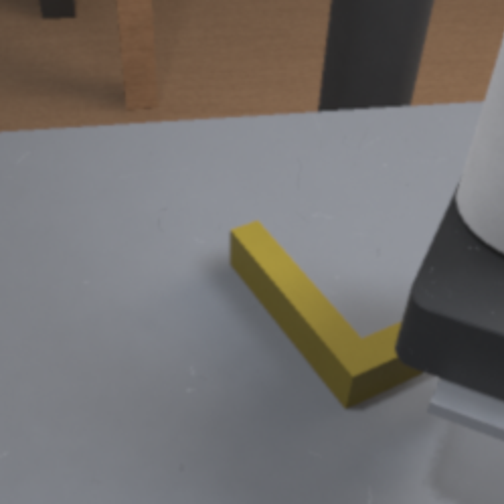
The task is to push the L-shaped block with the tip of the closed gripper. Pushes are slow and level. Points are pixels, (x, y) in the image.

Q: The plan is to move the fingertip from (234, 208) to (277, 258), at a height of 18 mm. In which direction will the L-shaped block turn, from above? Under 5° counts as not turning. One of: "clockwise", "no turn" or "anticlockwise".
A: no turn
